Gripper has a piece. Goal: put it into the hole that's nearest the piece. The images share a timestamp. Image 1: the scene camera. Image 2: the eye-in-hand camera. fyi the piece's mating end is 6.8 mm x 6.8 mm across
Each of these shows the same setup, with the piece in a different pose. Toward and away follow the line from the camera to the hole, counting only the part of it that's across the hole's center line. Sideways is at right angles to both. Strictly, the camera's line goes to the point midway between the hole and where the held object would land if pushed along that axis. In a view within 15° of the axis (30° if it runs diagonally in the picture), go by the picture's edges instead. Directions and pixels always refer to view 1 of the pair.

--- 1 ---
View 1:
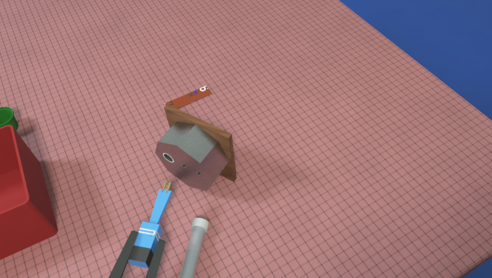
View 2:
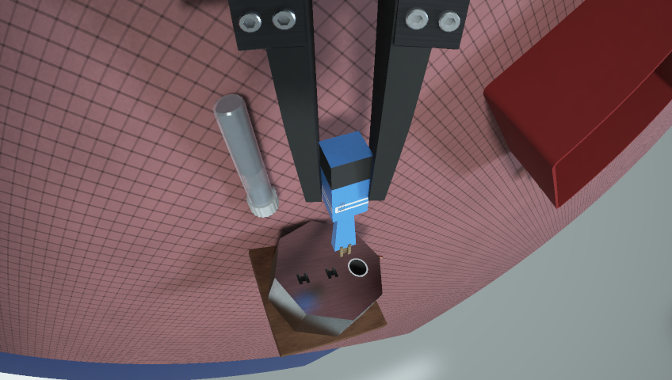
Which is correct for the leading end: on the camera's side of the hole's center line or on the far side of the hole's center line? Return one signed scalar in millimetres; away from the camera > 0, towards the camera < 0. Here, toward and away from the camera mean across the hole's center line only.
1.3
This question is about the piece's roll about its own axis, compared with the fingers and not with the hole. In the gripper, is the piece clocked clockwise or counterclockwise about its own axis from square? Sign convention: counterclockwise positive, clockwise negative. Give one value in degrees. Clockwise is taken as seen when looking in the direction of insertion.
20

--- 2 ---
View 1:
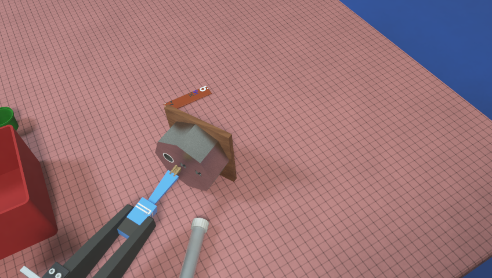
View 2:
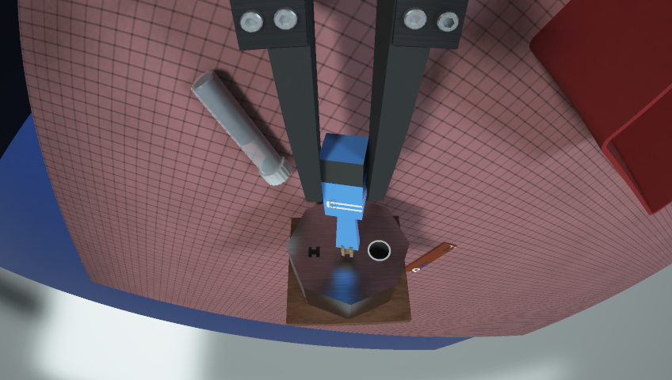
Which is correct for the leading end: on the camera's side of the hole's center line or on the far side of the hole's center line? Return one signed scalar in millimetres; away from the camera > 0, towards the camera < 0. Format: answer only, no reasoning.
-2.8
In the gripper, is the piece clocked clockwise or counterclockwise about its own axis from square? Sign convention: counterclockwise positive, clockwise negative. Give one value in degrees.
-13

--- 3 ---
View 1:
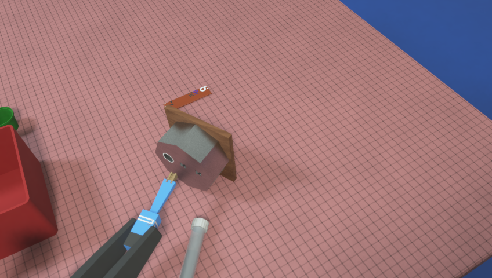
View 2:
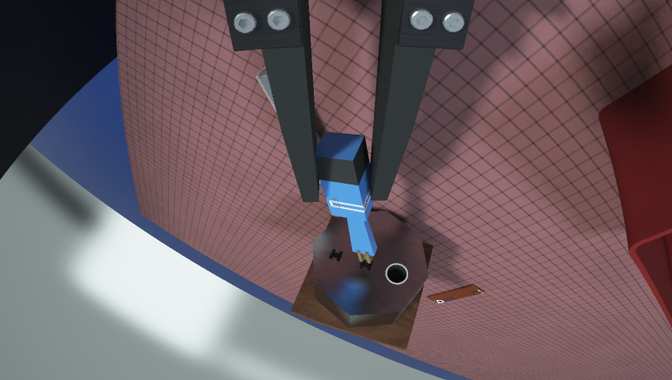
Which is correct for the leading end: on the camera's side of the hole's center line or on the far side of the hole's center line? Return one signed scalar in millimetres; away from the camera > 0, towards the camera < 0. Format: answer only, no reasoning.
-1.9
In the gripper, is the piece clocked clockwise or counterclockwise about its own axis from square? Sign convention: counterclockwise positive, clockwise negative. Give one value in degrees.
-22
